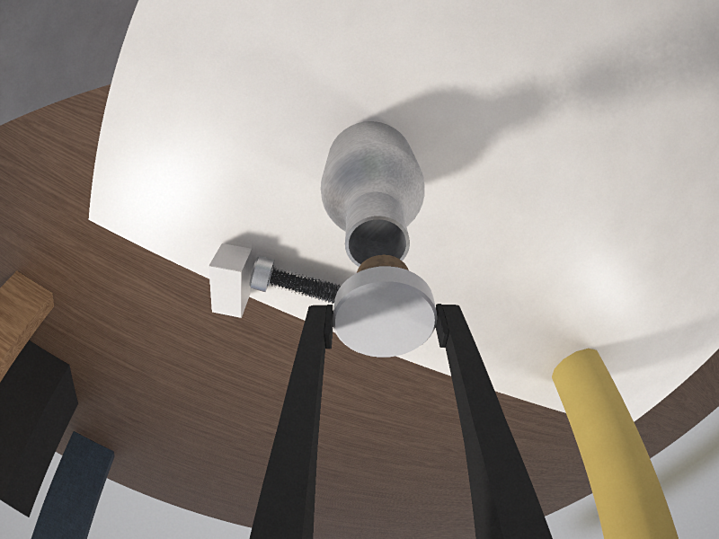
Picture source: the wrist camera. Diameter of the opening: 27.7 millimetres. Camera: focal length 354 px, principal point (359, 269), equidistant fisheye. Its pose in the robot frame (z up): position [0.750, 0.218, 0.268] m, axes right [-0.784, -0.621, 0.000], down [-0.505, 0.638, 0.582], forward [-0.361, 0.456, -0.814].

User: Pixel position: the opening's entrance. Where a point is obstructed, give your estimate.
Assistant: (377, 245)
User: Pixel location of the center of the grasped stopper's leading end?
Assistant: (382, 277)
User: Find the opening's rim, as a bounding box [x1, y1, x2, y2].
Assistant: [348, 219, 406, 268]
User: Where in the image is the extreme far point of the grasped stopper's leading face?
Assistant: (384, 297)
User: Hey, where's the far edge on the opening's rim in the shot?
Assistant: (379, 268)
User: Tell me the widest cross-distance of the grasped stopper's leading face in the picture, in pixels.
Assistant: 53 px
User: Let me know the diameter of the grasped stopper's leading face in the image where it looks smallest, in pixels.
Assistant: 43 px
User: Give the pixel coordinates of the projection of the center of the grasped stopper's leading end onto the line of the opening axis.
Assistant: (380, 278)
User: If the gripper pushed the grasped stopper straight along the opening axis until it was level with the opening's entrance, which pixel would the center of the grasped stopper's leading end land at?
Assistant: (379, 244)
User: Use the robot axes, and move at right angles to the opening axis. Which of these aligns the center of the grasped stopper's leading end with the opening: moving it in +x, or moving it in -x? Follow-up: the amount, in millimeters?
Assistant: +x, 0.7 mm
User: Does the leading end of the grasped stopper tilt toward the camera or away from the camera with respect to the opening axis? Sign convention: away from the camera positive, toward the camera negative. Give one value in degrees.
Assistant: 0.2
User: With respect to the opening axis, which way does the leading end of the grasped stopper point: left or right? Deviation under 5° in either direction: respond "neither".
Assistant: neither
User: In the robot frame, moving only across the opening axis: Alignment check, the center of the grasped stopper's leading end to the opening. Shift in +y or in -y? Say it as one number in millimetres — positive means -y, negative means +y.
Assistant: -1.1
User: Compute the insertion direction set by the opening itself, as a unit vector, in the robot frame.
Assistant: [0.00, 0.00, -1.00]
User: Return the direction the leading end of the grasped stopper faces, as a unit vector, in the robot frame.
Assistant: [-0.02, -0.02, -1.00]
